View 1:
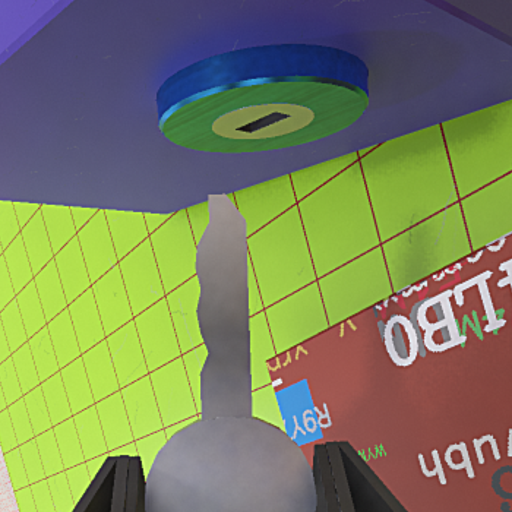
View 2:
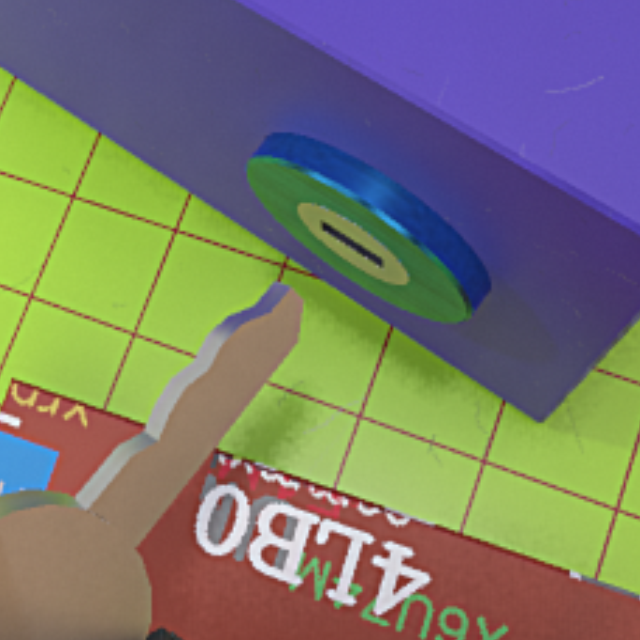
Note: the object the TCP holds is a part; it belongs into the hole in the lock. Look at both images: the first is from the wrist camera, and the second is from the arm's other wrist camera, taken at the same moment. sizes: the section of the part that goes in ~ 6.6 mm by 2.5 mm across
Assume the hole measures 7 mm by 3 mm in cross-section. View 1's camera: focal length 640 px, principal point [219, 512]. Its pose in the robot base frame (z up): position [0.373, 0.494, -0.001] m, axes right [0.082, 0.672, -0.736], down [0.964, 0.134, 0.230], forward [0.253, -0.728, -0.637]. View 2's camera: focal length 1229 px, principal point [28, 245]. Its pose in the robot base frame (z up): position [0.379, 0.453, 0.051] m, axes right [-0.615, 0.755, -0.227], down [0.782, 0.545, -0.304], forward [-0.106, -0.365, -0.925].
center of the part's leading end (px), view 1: [217, 196]
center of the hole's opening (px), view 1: [262, 122]
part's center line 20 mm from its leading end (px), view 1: [224, 367]
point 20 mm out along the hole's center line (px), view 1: [272, 292]
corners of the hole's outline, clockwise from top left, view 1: [234, 129], [275, 111], [292, 115], [250, 132]
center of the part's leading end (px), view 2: [289, 290]
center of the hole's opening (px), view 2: [352, 243]
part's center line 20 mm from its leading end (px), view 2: [150, 465]
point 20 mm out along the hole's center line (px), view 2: [228, 409]
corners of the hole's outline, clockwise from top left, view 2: [321, 219], [384, 259], [382, 268], [321, 228]
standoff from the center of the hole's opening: 9.0 mm
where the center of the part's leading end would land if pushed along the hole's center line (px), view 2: [347, 212]
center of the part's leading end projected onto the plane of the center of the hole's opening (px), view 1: [210, 113]
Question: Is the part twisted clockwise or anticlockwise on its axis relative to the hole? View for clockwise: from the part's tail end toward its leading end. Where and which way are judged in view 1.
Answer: clockwise
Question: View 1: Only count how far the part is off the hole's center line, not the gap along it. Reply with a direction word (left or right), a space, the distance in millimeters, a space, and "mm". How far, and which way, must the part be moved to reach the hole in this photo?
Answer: right 6.1 mm
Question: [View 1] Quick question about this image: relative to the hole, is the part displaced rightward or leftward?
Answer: It's displaced leftward.
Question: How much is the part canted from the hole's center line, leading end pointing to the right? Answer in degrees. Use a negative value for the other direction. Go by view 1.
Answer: 2
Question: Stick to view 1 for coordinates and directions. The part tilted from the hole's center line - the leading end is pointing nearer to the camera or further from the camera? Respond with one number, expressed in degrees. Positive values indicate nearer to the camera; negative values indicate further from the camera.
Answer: 0
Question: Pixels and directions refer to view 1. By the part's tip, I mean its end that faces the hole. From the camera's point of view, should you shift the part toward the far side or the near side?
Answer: The far side
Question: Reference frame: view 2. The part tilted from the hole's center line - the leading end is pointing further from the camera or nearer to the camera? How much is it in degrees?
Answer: further, 1 deg
